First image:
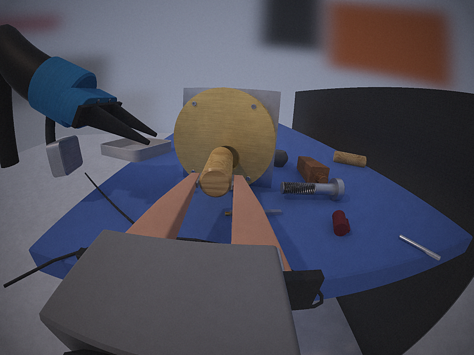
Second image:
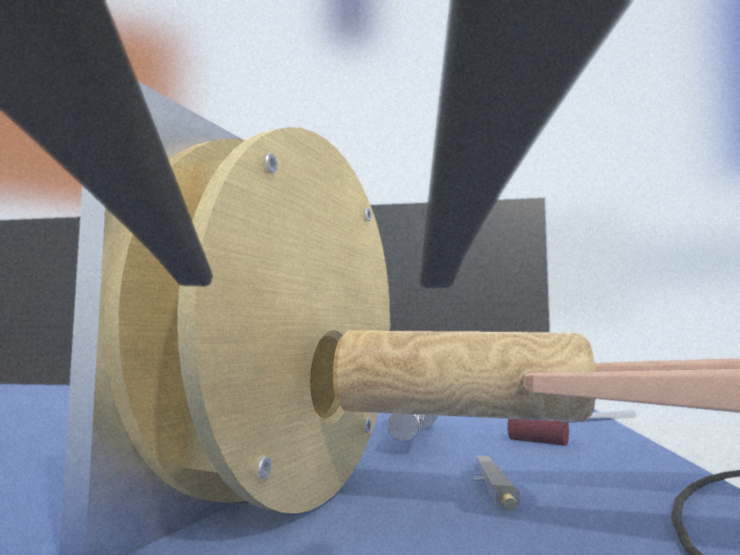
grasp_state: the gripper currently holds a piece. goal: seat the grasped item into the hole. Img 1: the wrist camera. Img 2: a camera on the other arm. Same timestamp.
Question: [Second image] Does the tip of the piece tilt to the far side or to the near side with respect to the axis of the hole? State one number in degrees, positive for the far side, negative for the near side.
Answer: -11
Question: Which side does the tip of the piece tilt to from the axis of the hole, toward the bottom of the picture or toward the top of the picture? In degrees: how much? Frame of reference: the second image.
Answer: 0°
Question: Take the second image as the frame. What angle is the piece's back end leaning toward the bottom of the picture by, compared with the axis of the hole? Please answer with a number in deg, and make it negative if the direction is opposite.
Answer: 0
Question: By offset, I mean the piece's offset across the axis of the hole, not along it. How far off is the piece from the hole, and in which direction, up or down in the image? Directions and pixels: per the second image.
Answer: 2.3 mm up
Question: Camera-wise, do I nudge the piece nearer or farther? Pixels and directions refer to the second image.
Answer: farther
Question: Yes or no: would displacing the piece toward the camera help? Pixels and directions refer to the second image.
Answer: No
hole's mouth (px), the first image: [226, 159]
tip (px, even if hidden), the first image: [221, 157]
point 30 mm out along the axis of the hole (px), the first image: [220, 166]
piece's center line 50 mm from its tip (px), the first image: [217, 171]
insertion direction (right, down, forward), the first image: [0.19, -0.33, 0.92]
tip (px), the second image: [342, 370]
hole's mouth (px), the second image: [333, 376]
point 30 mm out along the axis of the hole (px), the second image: [412, 379]
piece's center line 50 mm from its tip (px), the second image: [490, 374]
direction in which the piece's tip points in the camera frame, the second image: [-0.98, 0.01, 0.22]
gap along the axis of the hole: 6.1 mm
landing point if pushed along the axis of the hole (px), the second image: [326, 369]
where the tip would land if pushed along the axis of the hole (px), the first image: [222, 156]
